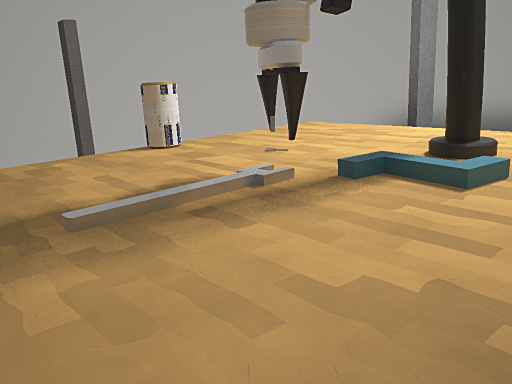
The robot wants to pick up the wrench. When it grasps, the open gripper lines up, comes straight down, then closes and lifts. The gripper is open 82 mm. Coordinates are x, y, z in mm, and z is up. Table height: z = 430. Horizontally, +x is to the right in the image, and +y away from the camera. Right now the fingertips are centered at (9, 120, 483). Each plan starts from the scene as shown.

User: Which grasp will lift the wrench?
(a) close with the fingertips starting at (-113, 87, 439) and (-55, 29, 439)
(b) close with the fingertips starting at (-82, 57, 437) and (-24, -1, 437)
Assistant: (a)

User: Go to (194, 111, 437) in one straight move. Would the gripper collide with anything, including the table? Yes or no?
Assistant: Yes

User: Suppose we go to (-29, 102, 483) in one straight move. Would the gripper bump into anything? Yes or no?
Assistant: No

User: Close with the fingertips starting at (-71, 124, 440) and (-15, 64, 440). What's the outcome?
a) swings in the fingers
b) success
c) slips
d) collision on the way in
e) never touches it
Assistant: a

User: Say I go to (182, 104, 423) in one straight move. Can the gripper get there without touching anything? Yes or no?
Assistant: No

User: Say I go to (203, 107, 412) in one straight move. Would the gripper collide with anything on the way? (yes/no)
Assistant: yes

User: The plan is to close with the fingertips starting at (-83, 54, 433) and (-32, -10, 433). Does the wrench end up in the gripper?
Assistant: No

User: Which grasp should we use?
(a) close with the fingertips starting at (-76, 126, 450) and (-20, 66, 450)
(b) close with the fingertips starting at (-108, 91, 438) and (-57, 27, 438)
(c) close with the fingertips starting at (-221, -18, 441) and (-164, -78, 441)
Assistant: (b)
